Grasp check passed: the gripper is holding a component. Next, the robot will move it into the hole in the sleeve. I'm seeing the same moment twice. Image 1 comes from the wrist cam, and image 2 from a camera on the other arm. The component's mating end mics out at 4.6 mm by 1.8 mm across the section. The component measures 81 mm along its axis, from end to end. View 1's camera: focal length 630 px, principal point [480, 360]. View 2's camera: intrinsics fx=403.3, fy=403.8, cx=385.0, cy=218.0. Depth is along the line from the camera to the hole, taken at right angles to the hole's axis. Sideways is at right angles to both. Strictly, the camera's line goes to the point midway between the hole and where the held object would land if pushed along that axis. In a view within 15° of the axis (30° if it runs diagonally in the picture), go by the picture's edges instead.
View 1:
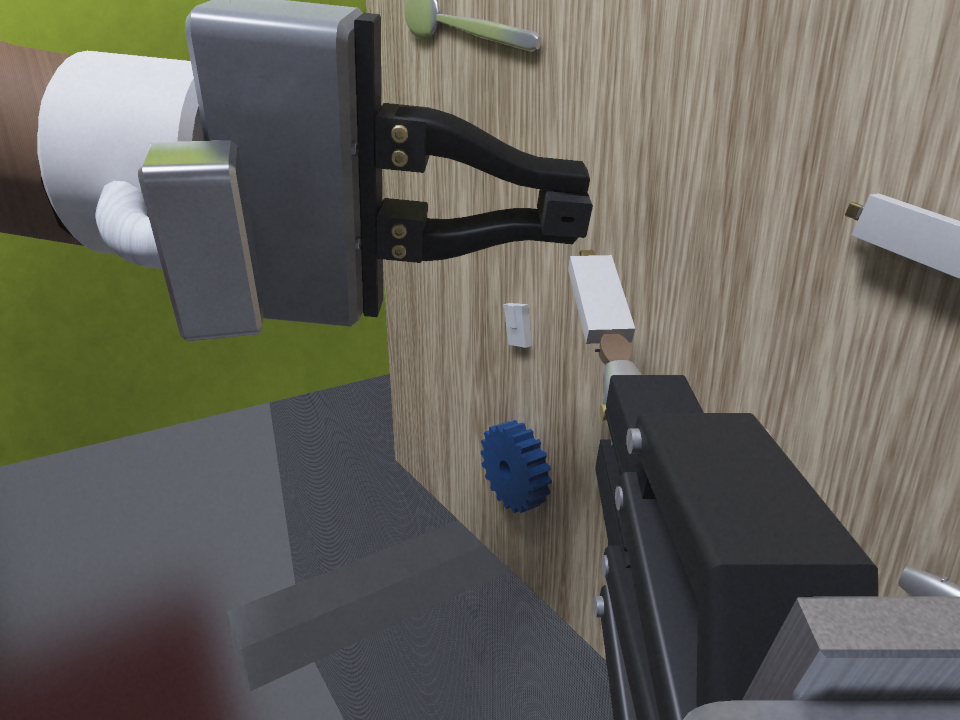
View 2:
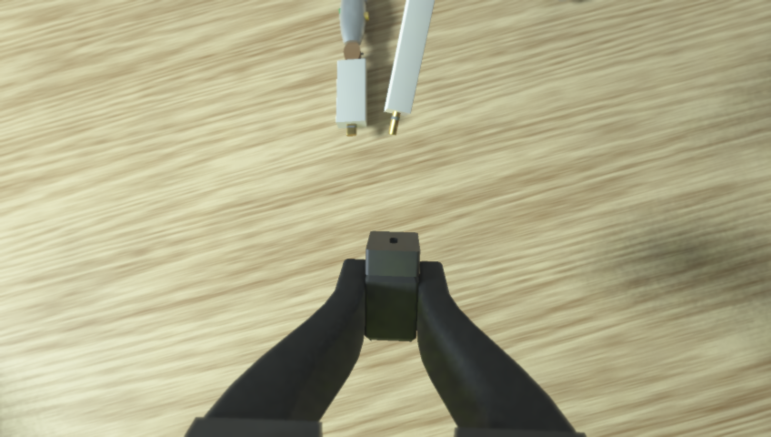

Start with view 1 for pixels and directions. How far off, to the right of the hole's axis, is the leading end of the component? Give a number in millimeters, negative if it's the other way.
2.8
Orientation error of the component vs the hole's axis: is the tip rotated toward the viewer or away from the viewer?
Toward
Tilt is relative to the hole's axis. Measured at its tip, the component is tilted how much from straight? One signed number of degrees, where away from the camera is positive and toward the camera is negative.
-10.8°
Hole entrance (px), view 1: [567, 219]
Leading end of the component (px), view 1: [586, 252]
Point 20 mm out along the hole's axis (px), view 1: [575, 246]
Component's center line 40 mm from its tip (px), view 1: [613, 345]
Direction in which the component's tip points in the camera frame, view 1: [-0.06, -0.74, 0.67]
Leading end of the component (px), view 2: [392, 134]
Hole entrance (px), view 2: [393, 240]
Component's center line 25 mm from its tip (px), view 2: [415, 23]
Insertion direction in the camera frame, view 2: [-0.02, 0.97, 0.25]
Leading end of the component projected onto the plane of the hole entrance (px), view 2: [389, 237]
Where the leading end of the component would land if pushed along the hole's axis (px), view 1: [575, 217]
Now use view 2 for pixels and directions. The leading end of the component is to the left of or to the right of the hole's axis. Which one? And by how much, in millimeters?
Left, 1.1 mm
